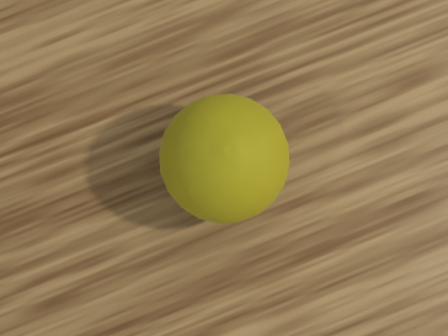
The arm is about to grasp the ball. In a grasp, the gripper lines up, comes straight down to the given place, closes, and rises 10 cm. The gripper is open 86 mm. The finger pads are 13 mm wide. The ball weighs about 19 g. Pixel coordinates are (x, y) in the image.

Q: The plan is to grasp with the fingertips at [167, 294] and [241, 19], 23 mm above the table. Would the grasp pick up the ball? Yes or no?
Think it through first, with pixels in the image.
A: Way in: clear.
The fingers overlap it by 16 mm from their tips.
Width at the pads: 37 mm
Once gripped, the pads press on it about 10° from head-on.
Weight: about 19 g
Center of mass: [223, 158], 6 mm horizontally from the middle of where it's gripped
The pads can hold that.
Answer: Yes
